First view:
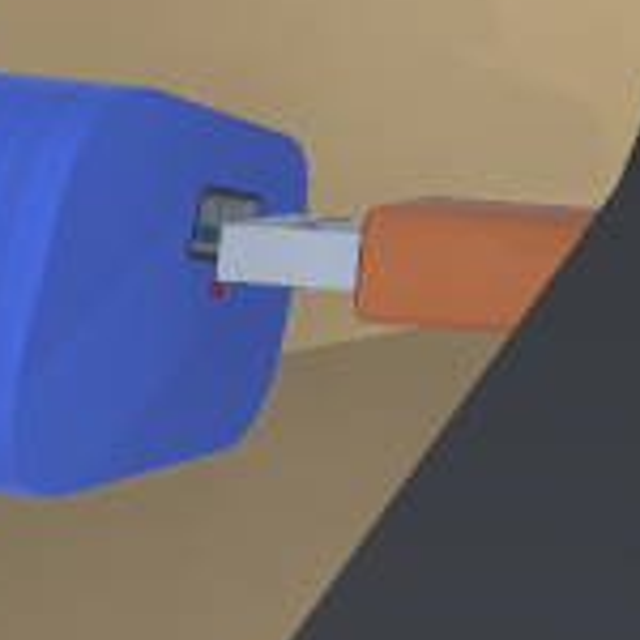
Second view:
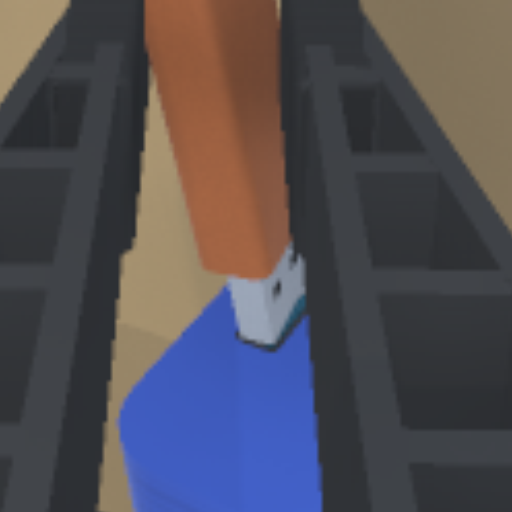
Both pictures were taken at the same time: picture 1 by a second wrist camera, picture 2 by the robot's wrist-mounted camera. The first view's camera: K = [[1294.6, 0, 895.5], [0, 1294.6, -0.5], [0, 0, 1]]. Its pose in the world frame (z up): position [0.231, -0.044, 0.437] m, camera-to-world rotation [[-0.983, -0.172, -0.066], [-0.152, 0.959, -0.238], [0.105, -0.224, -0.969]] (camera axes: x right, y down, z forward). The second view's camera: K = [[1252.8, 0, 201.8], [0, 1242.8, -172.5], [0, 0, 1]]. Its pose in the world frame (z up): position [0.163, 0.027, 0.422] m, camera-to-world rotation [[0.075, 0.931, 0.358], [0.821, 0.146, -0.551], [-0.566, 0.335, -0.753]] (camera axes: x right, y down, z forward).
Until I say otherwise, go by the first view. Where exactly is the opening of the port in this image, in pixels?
(227,225)
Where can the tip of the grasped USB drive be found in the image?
(253,245)
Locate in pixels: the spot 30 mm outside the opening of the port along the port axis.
(575,259)
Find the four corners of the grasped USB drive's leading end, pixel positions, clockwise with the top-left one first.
(220,224), (289,213), (283,263), (213,280)
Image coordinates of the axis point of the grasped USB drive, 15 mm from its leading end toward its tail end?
(429,258)
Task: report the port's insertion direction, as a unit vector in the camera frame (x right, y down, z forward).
[-0.99, -0.12, -0.08]
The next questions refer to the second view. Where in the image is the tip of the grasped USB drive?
(276,306)
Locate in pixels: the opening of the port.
(281,311)
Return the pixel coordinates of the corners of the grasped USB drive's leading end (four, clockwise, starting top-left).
(278,269), (311,275), (274,346), (240,338)
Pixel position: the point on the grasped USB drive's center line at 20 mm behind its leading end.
(247,177)
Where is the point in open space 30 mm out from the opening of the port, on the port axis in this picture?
(256,108)
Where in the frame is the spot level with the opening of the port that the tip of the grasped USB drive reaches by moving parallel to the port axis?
(279,329)
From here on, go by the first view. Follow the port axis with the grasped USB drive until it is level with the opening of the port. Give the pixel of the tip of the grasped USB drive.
(210,240)
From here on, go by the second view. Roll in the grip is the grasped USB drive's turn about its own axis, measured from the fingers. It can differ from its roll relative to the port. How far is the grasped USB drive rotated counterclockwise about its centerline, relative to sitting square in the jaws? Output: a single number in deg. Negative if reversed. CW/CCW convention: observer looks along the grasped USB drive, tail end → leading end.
-25.1
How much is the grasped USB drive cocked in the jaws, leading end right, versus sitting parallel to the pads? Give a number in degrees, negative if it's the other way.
11.2
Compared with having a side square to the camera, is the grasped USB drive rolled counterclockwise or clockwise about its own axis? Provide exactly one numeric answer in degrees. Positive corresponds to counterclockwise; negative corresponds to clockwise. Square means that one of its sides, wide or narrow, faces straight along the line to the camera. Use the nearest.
-32.1
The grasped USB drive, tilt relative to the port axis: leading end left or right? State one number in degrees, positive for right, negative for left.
4.0
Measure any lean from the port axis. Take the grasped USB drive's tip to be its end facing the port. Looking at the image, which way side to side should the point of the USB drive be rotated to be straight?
Left
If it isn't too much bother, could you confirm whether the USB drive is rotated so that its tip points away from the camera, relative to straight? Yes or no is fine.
Yes
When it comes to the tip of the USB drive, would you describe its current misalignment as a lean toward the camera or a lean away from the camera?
Away
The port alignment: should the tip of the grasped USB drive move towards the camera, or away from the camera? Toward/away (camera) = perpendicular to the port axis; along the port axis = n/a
away
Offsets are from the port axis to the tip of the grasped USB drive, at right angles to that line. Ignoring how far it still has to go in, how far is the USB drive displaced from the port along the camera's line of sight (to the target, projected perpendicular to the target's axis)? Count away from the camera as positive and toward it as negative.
-3.2 mm
